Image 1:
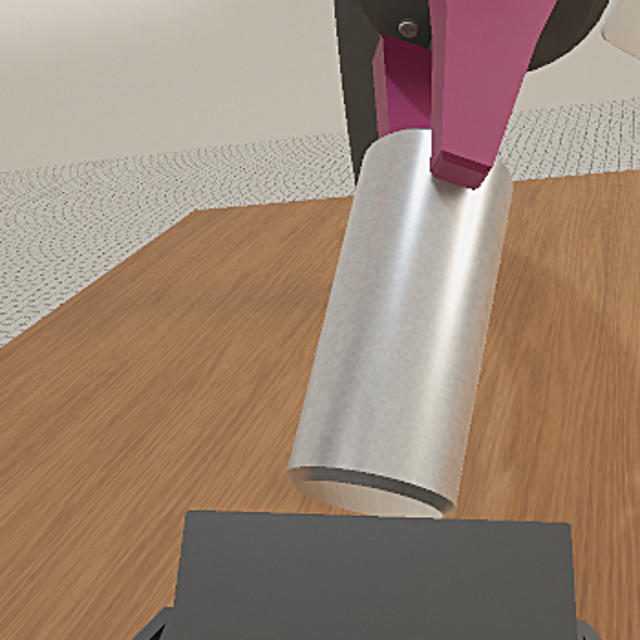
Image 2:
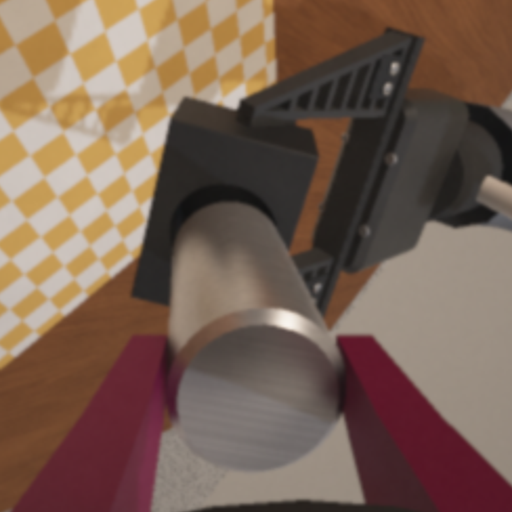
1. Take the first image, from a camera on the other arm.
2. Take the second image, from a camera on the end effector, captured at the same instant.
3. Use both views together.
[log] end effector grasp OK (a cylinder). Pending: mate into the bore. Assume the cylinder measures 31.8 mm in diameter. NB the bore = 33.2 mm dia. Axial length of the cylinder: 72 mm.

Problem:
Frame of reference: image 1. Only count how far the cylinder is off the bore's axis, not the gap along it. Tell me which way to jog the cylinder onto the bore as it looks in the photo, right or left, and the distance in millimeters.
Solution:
Right, 1.5 millimeters

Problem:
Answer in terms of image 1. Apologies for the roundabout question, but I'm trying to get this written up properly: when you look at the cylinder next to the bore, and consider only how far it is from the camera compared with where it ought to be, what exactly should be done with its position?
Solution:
Move it farther from the camera

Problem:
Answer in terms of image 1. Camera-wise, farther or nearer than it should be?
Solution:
Nearer

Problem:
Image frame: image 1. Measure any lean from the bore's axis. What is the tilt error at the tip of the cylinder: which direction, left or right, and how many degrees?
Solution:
Left, 10°

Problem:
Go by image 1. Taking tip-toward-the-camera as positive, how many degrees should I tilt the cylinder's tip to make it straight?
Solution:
6 degrees

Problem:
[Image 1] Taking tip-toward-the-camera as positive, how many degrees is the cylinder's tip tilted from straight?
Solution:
-6 degrees

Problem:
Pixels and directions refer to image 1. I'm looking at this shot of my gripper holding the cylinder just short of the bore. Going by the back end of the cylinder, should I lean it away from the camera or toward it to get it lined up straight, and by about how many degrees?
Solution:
Away from the camera, 6°
